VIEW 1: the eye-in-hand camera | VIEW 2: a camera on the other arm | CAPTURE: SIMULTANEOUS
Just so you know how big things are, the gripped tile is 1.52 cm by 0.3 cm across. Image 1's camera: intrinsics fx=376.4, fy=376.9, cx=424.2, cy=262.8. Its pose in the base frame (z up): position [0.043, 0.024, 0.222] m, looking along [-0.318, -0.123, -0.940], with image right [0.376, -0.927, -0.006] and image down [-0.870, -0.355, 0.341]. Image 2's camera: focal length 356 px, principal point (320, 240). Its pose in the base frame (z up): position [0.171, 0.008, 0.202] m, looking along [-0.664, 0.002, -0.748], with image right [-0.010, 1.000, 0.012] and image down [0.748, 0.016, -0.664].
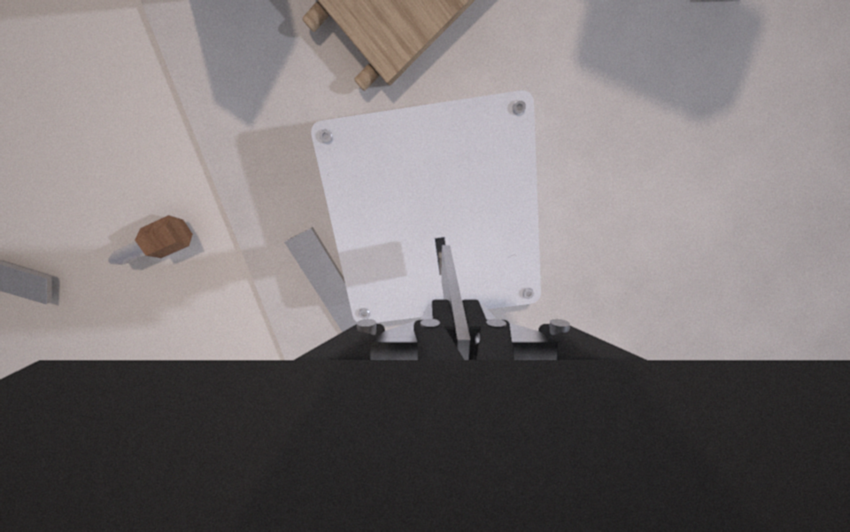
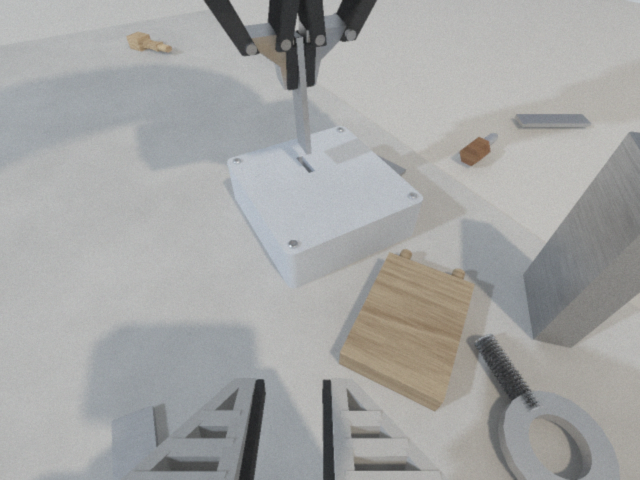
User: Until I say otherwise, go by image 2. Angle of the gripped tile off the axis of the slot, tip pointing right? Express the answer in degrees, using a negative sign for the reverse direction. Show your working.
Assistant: Tip at (304, 148)
50 mm back along its center line: (295, 51)
If it were straight, that would be at (302, 54)
The difference has a component of 6.8 px left
At about 2.18 px/mm, that's 6.8 / 2.18 = 3.1 mm
Its rear end leans asin(3.1 / 50) = 4° that way, so its tip points right
Final answer: 4
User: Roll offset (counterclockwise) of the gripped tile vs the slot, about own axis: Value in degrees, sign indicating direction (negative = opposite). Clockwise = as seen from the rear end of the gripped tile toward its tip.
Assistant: -8
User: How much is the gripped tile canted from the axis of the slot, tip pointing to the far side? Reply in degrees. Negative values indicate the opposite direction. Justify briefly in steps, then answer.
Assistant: If it were straight, the gripped tile would be seen about 56° from end-on
It's seen about 61° from end-on
Its rear end leans 61 - 56 = 5° to the far side, so its tip points to the near side
Final answer: -5
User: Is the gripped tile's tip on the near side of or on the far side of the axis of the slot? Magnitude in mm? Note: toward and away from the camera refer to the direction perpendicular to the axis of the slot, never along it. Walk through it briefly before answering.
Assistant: Image 2: tip at (304, 148), slot at (305, 164)
Image 1: tip at (445, 263), slot at (441, 256)
Let g be the gap along the axis, d the offset away from image 2's camera, and s the offset to the right in image 2
s ≈ -0.4 mm
In image 2 it looks 8.7 mm out along the axis: 0.81 g + 0.59 d = 8.7
In image 1 it looks 2.6 mm out along the axis: 0.33 g + 0.85 d - 0.42 s = 2.6
Solving: g = 12.1 mm, d = -1.8 mm
Final answer: 1.8 mm to the near side
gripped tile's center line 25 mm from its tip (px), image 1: (451, 297)
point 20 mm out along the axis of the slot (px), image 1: (444, 274)
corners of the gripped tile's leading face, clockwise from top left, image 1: (442, 244), (450, 244), (448, 280), (441, 280)
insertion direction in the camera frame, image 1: [0.01, -0.34, 0.94]
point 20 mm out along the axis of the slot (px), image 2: (304, 134)
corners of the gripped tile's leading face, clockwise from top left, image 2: (297, 142), (302, 141), (311, 153), (306, 155)
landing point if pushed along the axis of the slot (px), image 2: (305, 165)
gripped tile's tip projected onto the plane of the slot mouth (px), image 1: (444, 253)
